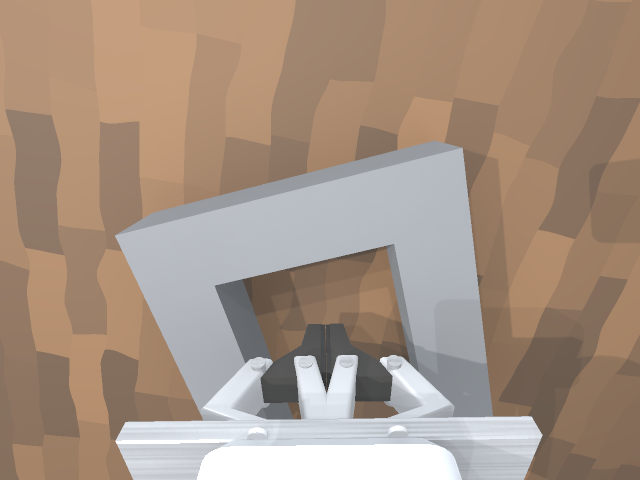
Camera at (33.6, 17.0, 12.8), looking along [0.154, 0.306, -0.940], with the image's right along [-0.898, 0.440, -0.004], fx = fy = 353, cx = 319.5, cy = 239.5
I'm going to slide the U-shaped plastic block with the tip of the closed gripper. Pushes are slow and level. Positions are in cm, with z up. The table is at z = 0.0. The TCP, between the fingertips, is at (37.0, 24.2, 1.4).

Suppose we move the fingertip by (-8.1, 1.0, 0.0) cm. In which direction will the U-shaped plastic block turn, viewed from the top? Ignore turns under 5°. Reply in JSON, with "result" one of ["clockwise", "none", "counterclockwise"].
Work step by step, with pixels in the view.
The push goes from (325, 335) to (544, 271).
In the view, it goes mostly right.
The center of mass is at (321, 309).
The push's line passes below the center of mass.
Pushing right, below the center of mass, turns it counterclockwise.
Answer: {"result": "counterclockwise"}
